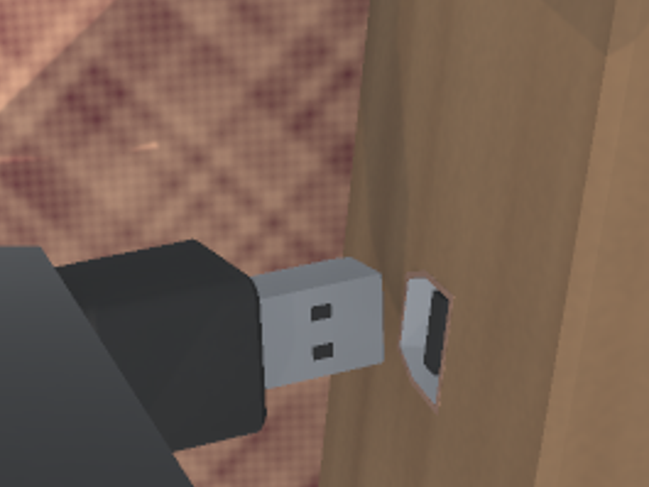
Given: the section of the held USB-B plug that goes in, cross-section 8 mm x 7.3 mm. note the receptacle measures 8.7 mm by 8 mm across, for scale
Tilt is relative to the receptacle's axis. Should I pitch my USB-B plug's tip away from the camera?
No.
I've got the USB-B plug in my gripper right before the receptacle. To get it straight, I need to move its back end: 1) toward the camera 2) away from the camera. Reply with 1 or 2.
2
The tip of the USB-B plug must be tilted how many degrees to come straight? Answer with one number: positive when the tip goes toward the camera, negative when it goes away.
+11°
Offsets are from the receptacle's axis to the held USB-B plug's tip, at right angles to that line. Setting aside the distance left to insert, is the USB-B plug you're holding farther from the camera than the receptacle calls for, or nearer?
Farther
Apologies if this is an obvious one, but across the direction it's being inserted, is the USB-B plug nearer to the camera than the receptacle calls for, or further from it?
further
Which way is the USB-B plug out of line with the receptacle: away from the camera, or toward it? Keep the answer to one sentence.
It is out of line away from the camera.
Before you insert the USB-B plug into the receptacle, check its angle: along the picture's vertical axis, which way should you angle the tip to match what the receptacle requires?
Down
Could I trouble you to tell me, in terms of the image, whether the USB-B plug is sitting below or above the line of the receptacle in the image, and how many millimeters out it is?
Above, 2.3 mm
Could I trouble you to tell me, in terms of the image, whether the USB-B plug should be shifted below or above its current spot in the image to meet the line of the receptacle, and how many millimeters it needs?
Below, 2.3 mm
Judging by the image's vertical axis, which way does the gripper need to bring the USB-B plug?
Down
